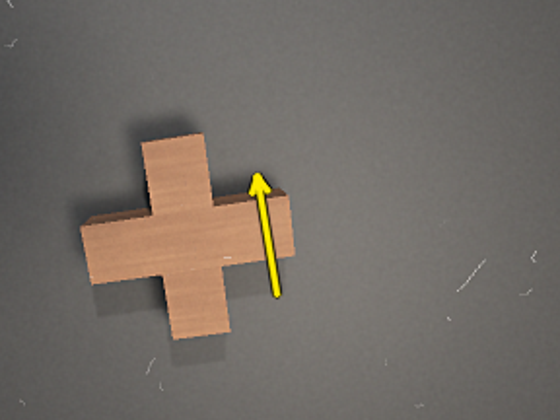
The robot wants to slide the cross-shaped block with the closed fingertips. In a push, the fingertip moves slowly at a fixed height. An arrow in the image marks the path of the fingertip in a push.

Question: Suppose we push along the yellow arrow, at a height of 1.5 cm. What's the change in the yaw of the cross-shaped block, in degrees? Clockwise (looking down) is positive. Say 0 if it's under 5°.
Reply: -41
